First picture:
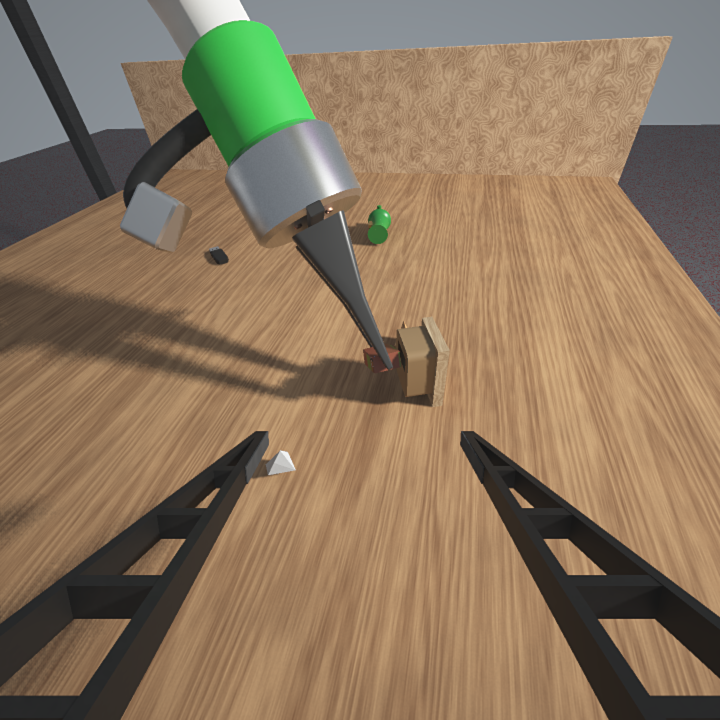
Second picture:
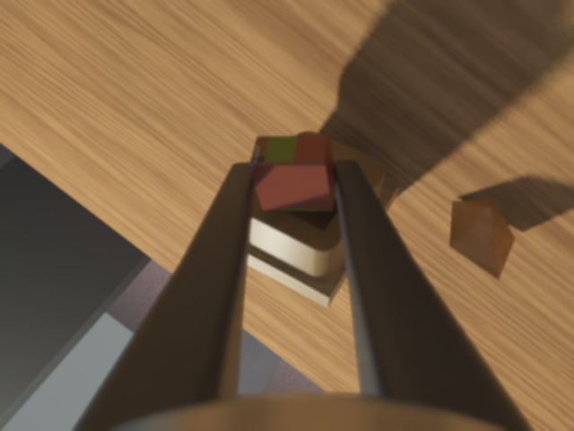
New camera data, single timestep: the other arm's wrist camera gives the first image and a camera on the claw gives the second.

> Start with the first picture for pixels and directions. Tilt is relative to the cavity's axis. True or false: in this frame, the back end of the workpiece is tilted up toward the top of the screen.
False
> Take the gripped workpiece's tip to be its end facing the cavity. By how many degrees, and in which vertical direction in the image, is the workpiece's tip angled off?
5° up
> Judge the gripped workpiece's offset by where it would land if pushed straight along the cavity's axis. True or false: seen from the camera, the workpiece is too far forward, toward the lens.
True
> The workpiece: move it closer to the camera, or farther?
Farther
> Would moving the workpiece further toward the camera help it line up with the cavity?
No
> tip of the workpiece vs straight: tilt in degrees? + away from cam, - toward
+8°
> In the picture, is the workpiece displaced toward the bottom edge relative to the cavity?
No
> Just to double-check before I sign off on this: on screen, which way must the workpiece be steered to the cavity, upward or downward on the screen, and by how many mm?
Downward, 1 mm
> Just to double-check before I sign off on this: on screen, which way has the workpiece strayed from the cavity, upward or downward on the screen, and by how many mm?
Upward, 1 mm
